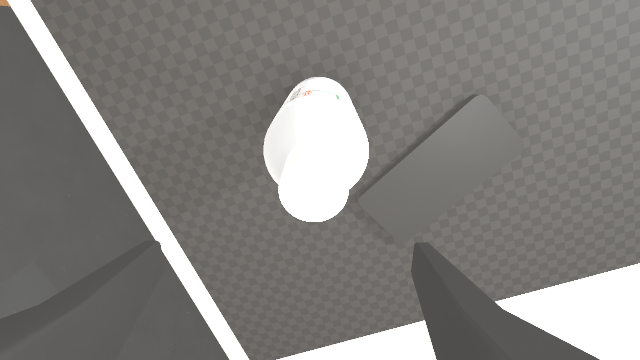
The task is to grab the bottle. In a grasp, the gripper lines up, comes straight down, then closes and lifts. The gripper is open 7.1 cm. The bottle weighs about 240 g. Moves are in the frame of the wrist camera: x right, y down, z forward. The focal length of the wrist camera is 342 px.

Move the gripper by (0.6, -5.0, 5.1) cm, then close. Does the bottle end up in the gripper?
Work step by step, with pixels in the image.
Open fingertips: (230, 115) and (393, 116)
Their height above the table: 14.5 cm
Way in: clear.
Between the pads: nothing. They close 0.6 cm to the side of it.
Answer: No.

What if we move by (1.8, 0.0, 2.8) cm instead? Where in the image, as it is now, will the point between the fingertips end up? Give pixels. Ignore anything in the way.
(344, 239)

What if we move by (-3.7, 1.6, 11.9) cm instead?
(247, 239)

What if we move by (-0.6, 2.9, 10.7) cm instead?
(294, 264)

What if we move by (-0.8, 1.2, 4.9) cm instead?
(280, 257)
